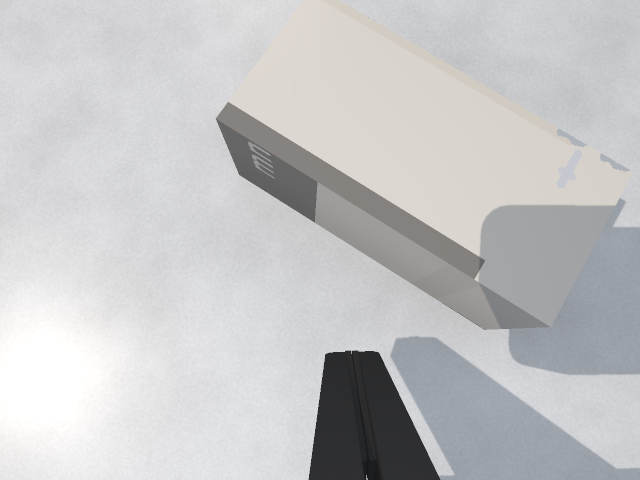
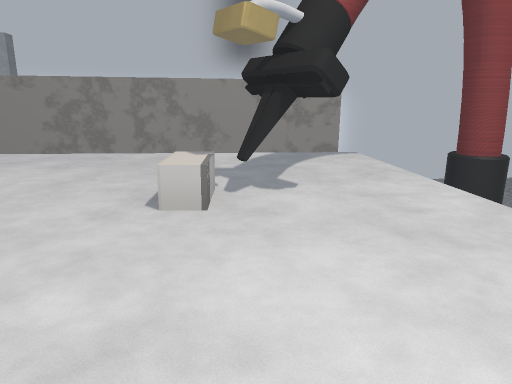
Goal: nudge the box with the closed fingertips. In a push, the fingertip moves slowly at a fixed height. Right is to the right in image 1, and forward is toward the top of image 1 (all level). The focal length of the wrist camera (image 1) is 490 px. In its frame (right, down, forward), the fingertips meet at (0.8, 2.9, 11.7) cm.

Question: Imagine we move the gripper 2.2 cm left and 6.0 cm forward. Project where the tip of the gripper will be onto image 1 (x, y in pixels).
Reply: (265, 122)

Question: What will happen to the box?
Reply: It slides, and turns clockwise by about 10° (seen from above).
